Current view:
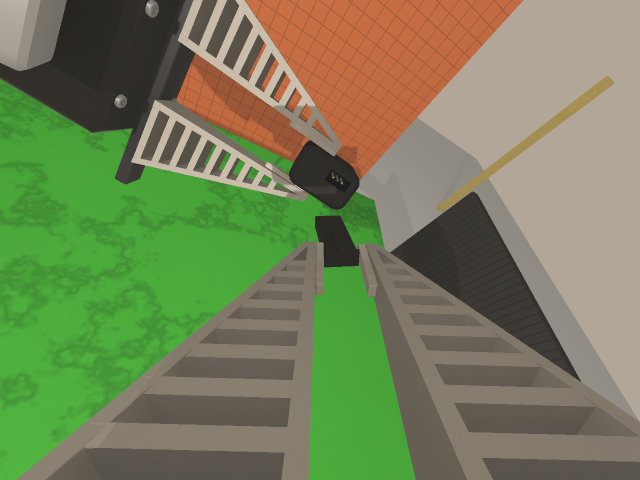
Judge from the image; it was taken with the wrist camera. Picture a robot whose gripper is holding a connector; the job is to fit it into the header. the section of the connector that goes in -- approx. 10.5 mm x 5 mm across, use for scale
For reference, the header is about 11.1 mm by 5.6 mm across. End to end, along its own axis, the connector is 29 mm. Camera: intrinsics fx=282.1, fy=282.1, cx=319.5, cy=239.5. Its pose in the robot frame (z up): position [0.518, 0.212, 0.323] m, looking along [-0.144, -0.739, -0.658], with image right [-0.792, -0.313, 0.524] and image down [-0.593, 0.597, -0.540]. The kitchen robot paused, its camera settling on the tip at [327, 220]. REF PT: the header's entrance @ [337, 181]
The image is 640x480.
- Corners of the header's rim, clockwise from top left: [331, 169], [351, 182], [344, 192], [324, 179]
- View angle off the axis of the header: 14°
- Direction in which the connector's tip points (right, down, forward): [-0.14, -0.50, 0.85]
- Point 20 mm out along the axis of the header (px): [340, 193]

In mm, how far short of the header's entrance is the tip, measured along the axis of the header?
Unclear when looking along the axis: roughly 10 to 25 mm. A look from the side would help.
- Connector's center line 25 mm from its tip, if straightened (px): [328, 247]
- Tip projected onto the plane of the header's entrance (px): [326, 206]

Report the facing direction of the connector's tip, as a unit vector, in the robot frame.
[0.29, -0.88, -0.36]

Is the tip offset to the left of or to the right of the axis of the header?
Left

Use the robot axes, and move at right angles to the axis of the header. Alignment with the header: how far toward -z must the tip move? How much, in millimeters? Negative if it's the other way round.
-12

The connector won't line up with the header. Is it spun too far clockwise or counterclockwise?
It's spun 32° too far counterclockwise.

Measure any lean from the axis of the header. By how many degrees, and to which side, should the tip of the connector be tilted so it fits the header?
8° to the right

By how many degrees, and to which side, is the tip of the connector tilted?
8° to the left

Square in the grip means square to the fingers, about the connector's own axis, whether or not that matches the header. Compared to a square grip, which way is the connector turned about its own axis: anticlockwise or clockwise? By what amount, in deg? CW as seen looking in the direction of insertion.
0°

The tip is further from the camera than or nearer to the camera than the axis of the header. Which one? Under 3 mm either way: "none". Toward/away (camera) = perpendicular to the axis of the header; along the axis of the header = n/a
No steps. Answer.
Further

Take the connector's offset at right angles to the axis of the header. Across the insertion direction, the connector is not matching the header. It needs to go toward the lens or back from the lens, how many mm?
Toward the lens, 11 mm.

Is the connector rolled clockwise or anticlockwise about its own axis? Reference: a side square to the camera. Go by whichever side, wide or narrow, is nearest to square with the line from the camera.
Clockwise

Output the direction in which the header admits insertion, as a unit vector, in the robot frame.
[0.12, -0.92, -0.36]

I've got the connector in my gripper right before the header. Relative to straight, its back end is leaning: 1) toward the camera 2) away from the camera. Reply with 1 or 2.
2

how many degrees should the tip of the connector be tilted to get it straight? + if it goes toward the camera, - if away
-7°
